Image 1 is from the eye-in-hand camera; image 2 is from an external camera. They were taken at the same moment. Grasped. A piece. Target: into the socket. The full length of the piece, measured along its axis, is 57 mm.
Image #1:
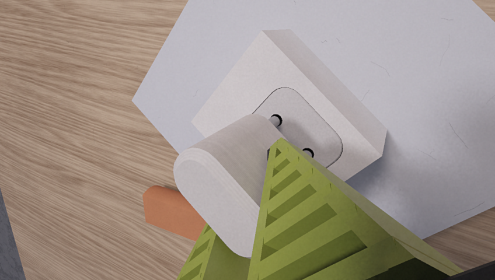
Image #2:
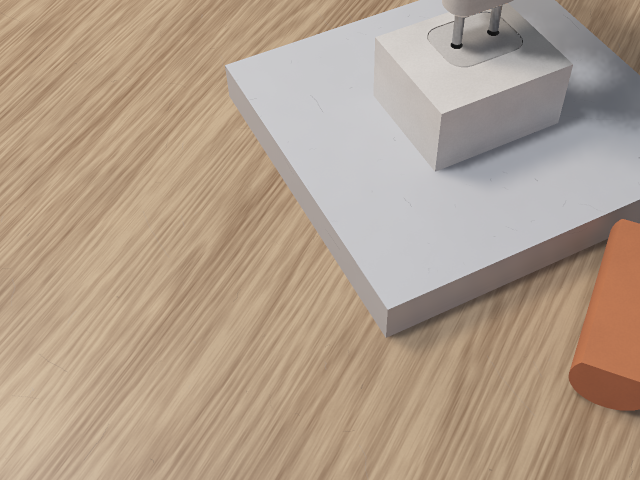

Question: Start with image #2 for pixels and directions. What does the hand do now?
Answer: It's lined up and straight, so push it straight in.
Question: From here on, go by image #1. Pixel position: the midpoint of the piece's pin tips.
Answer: [290, 137]
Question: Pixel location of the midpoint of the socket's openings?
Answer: [291, 137]
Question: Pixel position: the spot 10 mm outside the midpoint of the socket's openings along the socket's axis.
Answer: [283, 145]
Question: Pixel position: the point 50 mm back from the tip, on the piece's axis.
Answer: [231, 196]
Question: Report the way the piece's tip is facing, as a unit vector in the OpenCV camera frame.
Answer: [0.44, -0.32, 0.84]
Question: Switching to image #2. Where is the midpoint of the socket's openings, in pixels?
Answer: [474, 38]
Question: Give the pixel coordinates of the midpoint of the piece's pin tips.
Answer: [475, 36]
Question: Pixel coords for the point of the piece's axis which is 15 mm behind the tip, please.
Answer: [479, 7]
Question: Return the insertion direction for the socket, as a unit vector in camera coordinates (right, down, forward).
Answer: [0.03, 0.63, 0.78]
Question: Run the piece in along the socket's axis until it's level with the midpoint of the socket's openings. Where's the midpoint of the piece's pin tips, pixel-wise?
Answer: [474, 38]
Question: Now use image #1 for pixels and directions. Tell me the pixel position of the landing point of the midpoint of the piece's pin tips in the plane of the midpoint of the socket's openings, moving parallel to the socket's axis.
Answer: [292, 136]
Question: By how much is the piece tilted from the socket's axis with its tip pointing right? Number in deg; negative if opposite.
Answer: 0
